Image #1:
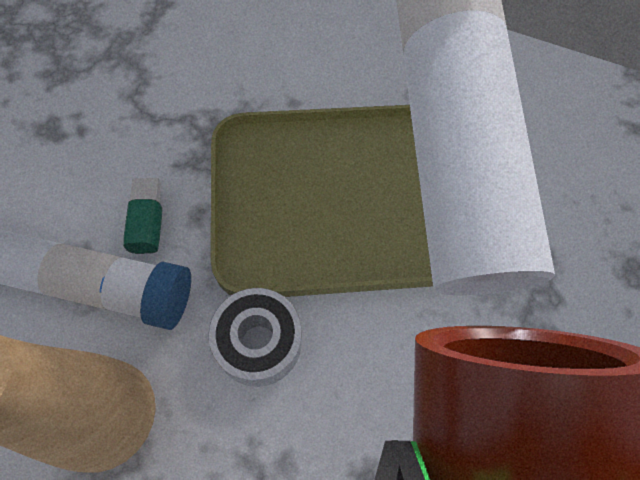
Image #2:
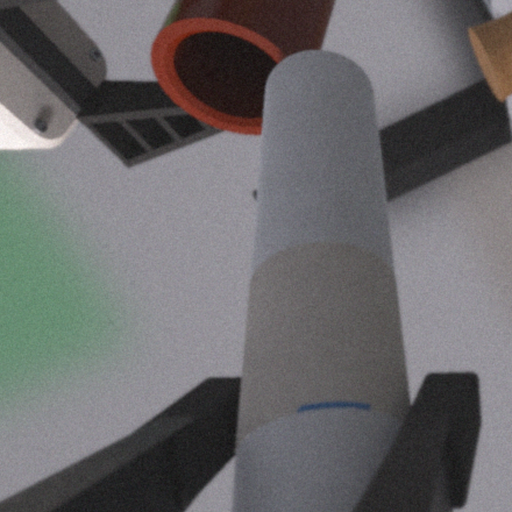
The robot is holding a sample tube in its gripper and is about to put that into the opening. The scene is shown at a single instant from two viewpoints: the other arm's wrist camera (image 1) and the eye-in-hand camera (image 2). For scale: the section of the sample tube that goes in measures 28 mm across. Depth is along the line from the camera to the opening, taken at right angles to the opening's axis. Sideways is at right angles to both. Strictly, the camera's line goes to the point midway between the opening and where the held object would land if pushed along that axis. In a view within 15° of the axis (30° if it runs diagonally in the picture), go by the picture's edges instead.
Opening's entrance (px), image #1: (529, 344)
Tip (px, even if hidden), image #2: (320, 96)
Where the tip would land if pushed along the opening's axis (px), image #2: (326, 75)
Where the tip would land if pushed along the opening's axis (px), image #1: (492, 320)
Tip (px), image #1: (492, 286)
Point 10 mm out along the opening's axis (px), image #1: (530, 290)
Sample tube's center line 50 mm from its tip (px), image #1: (463, 103)
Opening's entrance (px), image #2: (230, 82)
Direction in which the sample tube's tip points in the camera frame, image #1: [0.06, 0.96, -0.27]

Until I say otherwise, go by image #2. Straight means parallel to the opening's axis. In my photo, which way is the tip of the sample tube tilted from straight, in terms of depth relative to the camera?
Away from the camera

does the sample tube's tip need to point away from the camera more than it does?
no
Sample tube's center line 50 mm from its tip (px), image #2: (323, 227)

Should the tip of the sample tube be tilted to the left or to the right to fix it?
The tip should be tilted to the right.

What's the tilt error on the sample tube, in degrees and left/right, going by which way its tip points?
8° left
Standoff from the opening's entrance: 8.2 mm
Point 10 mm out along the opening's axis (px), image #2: (220, 107)

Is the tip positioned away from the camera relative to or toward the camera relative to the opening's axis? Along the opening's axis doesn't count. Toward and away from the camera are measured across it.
Toward

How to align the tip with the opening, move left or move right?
Left
